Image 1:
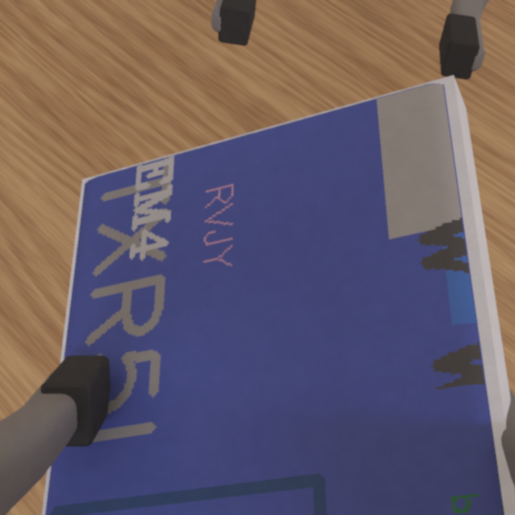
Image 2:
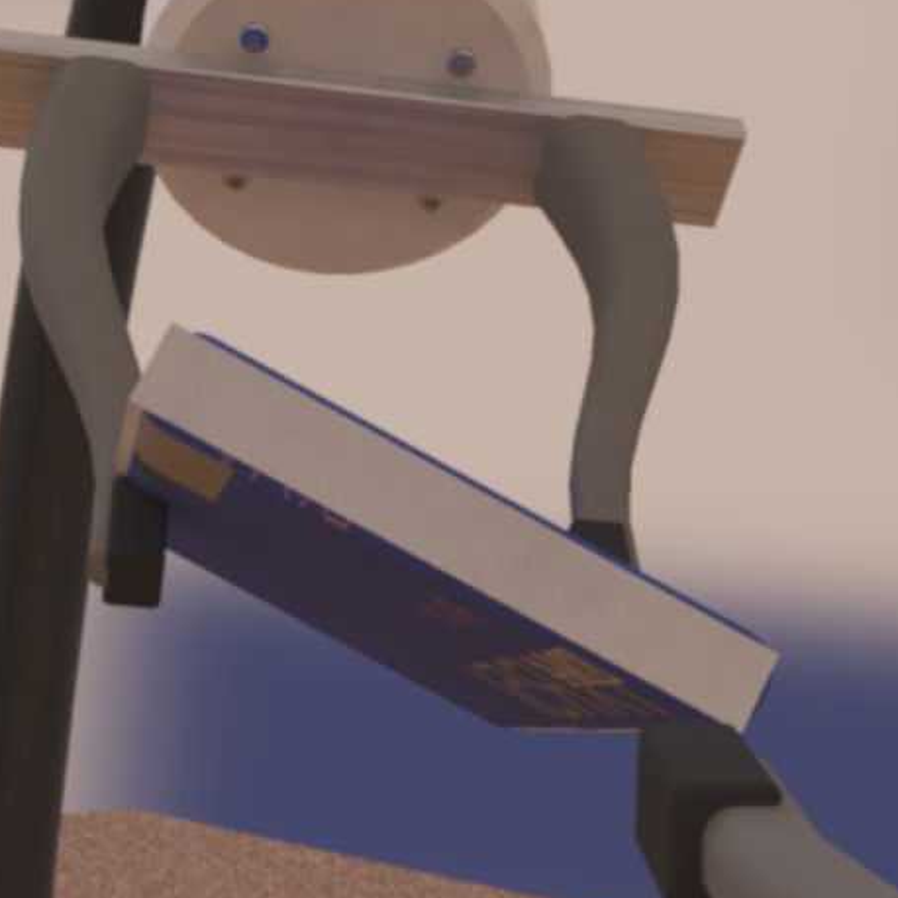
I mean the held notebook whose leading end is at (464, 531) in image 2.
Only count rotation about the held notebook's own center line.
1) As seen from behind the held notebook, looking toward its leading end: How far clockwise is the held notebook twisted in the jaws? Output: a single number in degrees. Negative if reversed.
-23.3
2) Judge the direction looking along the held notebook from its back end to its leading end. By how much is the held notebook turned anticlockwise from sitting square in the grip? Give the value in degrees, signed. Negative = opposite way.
23.3
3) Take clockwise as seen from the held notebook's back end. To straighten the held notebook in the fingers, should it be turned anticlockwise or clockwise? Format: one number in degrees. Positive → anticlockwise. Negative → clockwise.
-23.3
